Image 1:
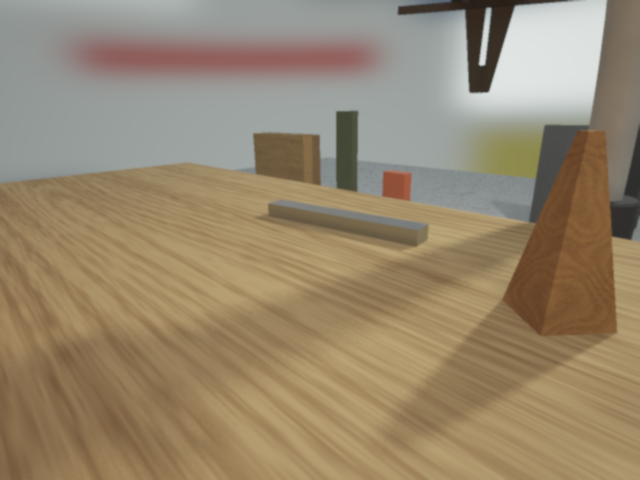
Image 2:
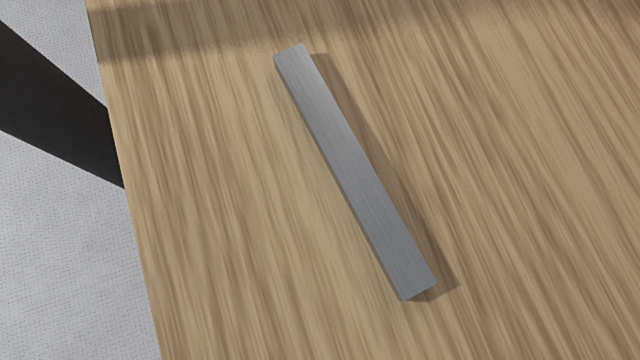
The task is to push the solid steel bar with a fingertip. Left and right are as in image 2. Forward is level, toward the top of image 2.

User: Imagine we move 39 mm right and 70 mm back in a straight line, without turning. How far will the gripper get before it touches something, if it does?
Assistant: All the way
